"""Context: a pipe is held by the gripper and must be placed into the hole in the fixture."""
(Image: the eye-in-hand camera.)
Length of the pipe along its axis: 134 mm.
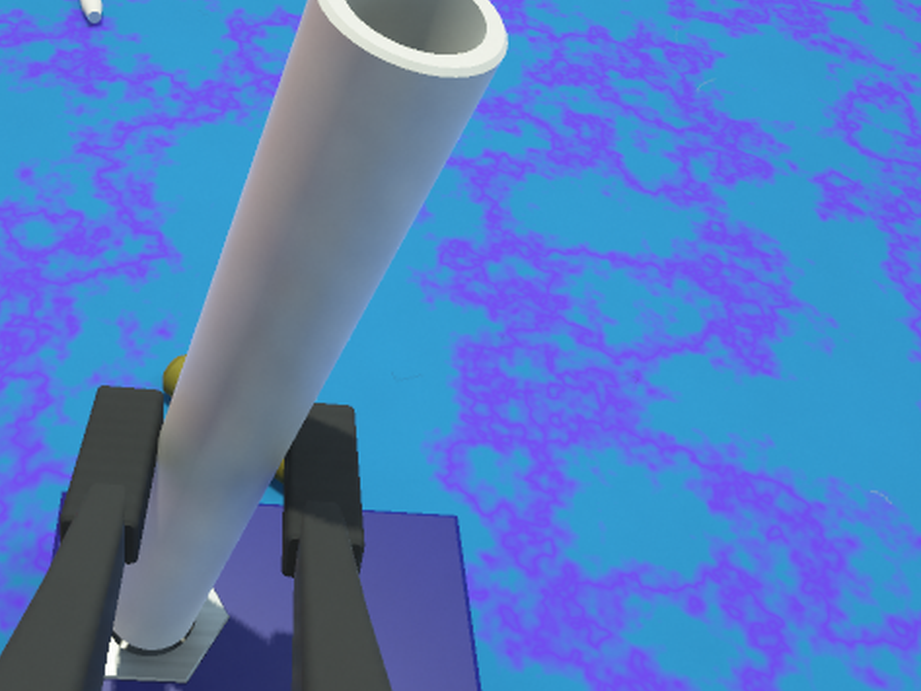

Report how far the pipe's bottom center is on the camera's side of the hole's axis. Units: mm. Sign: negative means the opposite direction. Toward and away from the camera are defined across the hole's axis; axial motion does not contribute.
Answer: 0.0
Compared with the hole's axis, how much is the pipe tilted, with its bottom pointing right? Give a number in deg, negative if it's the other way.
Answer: -8.9
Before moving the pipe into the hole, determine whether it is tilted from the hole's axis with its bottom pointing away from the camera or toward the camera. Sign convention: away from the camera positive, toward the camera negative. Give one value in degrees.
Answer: 1.2
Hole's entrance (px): (150, 610)
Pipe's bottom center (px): (150, 604)
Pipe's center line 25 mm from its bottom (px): (175, 548)
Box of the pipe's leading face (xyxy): [104, 561, 195, 649]
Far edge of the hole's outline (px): (152, 568)
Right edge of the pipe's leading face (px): (195, 608)
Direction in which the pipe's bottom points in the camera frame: [-0.24, 0.59, 0.77]
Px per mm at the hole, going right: 5.1
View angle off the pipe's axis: 24.3°
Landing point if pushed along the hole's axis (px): (150, 610)
